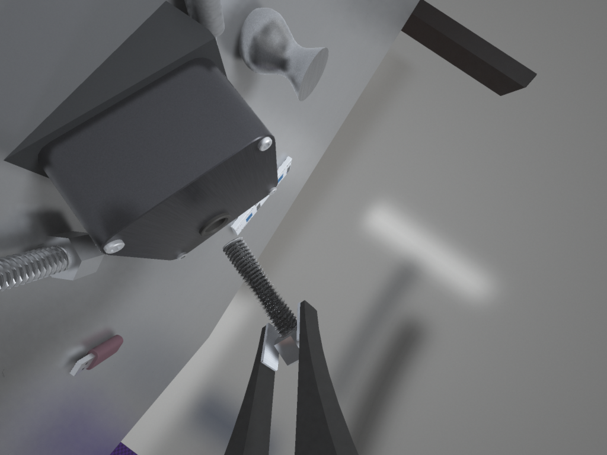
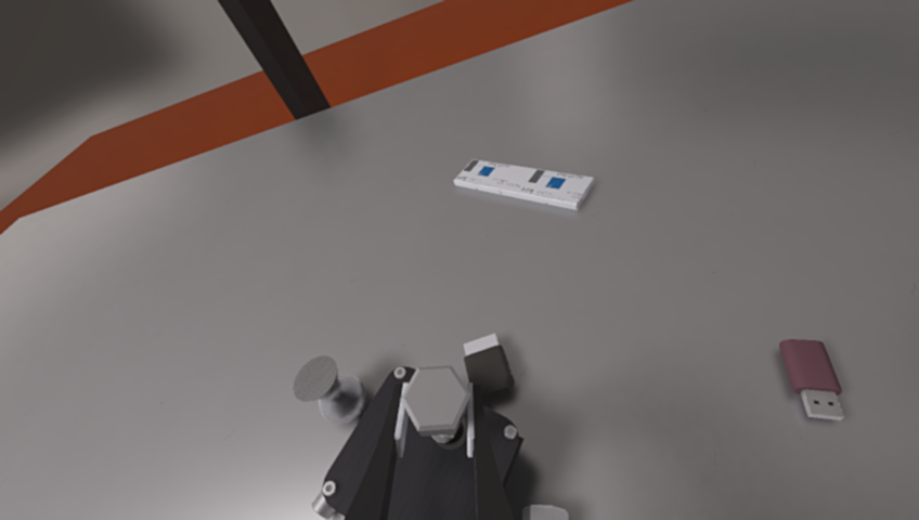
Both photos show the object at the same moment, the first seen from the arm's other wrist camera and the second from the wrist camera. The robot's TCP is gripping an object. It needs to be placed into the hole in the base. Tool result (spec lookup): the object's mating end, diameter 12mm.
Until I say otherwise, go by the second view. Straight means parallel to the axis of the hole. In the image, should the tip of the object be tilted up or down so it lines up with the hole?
down
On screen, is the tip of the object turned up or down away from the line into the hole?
up
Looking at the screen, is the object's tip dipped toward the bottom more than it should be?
No
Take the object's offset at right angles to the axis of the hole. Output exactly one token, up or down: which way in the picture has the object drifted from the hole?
down
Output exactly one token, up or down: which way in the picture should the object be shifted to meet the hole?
up
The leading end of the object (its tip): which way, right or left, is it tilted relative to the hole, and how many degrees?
Left, 2°
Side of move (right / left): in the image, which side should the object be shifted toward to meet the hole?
Right
